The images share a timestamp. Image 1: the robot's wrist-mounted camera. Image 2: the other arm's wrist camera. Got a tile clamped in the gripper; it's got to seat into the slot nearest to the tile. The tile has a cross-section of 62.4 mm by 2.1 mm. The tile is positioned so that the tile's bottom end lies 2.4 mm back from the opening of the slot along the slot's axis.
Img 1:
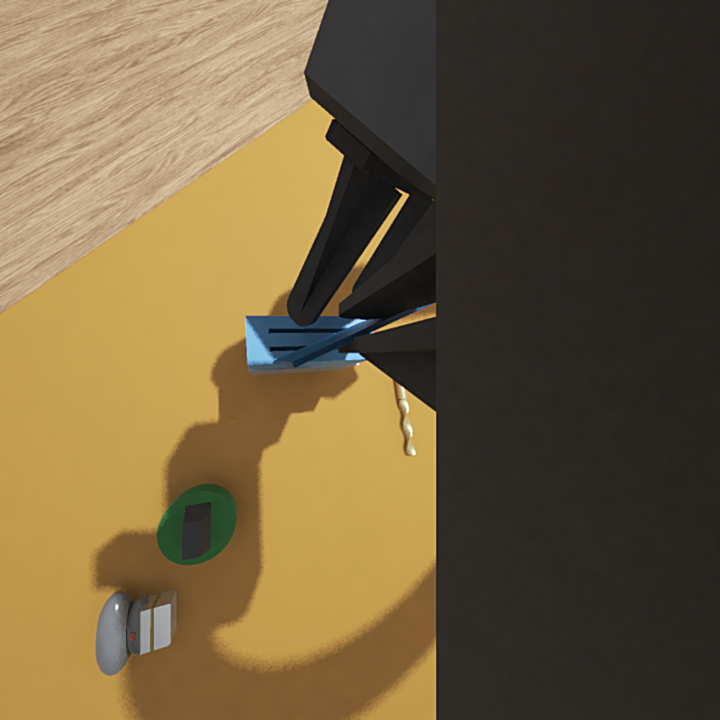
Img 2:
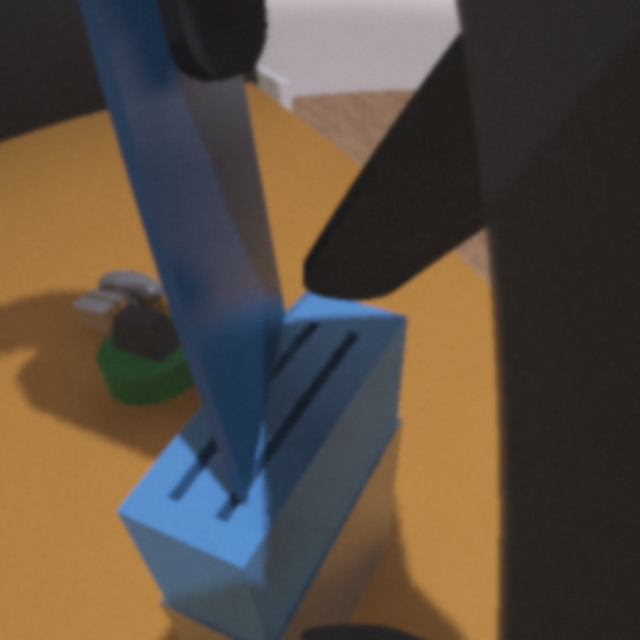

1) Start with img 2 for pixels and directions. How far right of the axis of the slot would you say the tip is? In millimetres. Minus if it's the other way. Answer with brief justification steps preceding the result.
Tip at [264, 390], slot at [251, 397]
Gap along the axis ≈ 2.4 mm
Pushed straight in, it lands at [265, 398]
Its miss has a component of 13.8 px right
Scale that way ≈ 4.4 px/mm
Offset = 13.8 / 4.4 = 3.1 mm
=> 3.1

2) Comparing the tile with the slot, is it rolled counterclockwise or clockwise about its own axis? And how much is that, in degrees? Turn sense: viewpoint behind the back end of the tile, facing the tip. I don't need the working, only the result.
Counterclockwise, 22°

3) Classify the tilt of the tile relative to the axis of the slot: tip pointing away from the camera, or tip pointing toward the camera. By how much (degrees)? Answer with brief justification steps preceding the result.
If it were straight, the tile would be seen about 48° from end-on
It's seen about 51° from end-on
Its back end leans 51 - 48 = 3° away from the camera, so its tip points toward the camera
=> Toward, 3°

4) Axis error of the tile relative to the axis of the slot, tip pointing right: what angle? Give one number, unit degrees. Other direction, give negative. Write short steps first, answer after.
Tip at [264, 390]
50 mm back along its center line: [215, 179]
If it were straight, that would be at [240, 179]
The difference has a component of 25.3 px left
At about 5.88 px/mm, that's 25.3 / 5.88 = 4.3 mm
Its back end leans asin(4.3 / 50) = 5° that way, so its tip points right
=> 5

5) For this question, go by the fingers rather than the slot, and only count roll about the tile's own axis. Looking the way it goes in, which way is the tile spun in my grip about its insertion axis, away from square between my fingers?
Counterclockwise

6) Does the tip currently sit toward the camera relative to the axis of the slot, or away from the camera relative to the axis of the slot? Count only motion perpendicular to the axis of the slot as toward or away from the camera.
Toward

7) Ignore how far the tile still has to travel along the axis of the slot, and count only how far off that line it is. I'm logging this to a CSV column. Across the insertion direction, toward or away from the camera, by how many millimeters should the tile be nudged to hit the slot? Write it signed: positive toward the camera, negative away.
-1.1
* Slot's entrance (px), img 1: [320, 347]
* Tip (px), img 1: [319, 342]
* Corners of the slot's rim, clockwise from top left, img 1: [270, 347], [364, 344], [364, 347], [270, 351]
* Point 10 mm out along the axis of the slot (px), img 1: [323, 345]
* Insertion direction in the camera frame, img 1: [-0.33, 0.10, 0.94]
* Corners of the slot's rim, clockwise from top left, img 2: [309, 321], [318, 324], [178, 499], [167, 495]
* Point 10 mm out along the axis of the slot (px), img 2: [246, 363]
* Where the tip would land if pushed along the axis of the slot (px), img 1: [318, 342]
